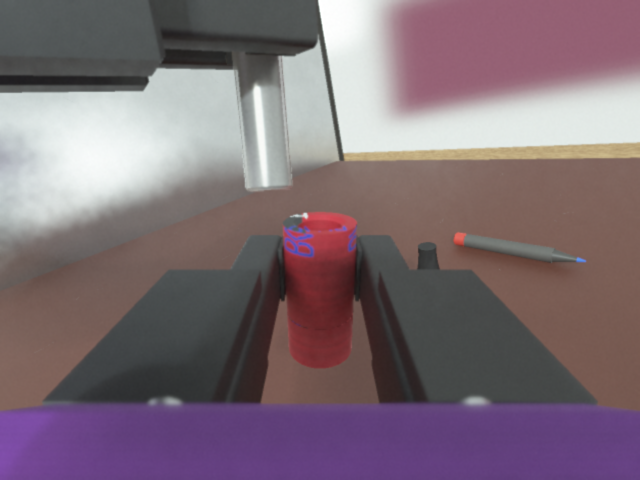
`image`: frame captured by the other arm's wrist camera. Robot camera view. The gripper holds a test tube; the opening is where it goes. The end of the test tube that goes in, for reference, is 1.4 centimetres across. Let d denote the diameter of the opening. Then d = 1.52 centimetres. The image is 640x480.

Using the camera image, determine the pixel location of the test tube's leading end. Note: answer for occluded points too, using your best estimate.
(269, 190)

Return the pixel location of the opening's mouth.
(319, 222)

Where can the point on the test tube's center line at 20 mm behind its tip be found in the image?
(263, 121)

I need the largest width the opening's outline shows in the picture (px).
45 px

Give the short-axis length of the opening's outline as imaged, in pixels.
13 px

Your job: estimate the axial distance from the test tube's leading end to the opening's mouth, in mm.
12.3 mm

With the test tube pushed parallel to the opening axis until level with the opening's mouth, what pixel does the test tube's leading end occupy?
(272, 229)

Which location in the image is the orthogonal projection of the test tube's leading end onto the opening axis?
(319, 185)

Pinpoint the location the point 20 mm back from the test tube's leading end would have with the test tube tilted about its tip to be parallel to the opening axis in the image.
(265, 119)

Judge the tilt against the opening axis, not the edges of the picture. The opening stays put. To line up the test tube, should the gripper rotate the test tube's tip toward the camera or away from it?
Rotate the tip 13° away from the camera.

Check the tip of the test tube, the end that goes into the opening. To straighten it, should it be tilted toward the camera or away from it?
Away from it

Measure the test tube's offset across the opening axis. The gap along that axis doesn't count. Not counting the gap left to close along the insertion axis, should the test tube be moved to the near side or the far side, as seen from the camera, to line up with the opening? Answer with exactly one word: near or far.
far

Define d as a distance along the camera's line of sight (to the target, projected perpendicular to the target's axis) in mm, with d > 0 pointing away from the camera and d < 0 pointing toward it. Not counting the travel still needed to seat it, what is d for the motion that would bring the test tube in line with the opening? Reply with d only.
6.1
